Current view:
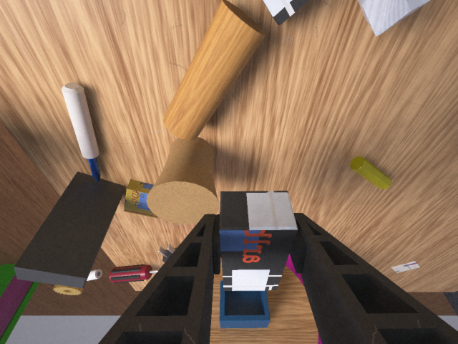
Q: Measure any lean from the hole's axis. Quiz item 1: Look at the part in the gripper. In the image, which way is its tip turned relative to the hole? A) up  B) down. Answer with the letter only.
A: B

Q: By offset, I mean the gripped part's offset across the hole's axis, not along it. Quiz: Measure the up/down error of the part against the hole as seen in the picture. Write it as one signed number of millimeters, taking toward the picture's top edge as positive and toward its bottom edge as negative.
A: -7.8 mm
